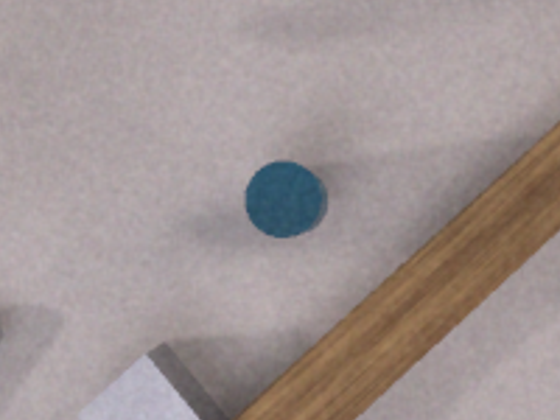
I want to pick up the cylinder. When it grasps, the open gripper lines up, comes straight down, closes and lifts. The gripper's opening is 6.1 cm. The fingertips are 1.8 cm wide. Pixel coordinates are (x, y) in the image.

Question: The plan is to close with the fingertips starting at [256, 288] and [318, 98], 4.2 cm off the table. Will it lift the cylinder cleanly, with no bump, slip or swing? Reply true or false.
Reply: true
